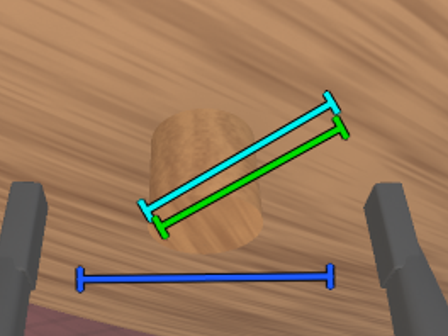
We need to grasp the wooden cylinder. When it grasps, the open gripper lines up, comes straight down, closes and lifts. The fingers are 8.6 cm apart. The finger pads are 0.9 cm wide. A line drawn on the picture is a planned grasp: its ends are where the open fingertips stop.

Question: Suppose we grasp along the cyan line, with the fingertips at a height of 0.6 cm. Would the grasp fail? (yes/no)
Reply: no
